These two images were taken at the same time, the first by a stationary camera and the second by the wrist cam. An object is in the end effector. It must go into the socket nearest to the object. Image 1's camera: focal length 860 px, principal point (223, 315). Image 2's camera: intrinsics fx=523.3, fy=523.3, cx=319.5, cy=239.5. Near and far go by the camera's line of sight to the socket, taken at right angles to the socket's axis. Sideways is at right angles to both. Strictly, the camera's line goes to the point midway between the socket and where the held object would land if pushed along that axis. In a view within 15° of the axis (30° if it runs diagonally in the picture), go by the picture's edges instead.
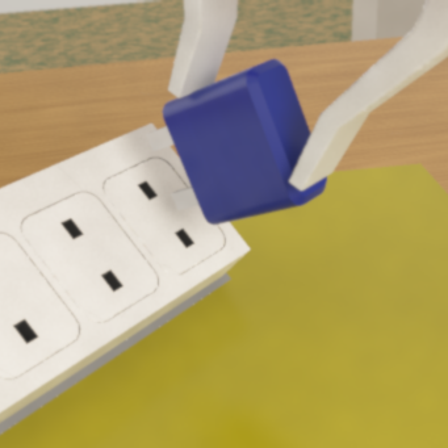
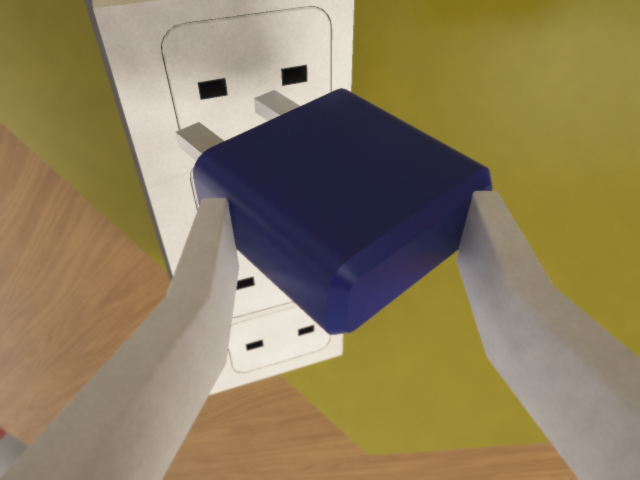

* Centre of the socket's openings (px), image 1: (166, 214)
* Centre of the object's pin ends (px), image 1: (165, 171)
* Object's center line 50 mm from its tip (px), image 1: (266, 139)
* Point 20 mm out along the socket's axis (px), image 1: (192, 184)
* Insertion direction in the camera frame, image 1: [-0.50, 0.43, 0.75]
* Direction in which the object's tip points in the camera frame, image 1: [-0.67, 0.07, 0.73]
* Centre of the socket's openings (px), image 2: (254, 82)
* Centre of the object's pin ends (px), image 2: (227, 116)
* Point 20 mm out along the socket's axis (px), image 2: (275, 119)
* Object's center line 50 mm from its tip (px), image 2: (378, 223)
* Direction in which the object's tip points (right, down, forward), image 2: [-0.67, -0.53, 0.52]
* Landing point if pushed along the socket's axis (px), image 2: (216, 90)
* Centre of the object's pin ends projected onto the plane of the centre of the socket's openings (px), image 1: (148, 192)

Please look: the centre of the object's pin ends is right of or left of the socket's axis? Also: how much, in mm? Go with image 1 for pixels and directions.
Left, 10.0 mm

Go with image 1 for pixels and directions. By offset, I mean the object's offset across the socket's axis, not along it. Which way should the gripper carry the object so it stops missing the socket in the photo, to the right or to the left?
It should carry it to the right.

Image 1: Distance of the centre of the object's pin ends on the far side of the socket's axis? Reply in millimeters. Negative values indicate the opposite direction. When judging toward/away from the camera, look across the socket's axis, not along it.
2.4

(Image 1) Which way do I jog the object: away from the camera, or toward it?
toward

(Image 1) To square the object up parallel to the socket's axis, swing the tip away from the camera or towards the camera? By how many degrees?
Towards, 9°

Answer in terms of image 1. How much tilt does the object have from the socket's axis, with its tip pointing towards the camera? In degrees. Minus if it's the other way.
-9

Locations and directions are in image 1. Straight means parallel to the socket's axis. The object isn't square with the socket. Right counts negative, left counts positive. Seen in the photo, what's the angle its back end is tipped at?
-21°

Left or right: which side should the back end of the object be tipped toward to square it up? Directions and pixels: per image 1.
Left
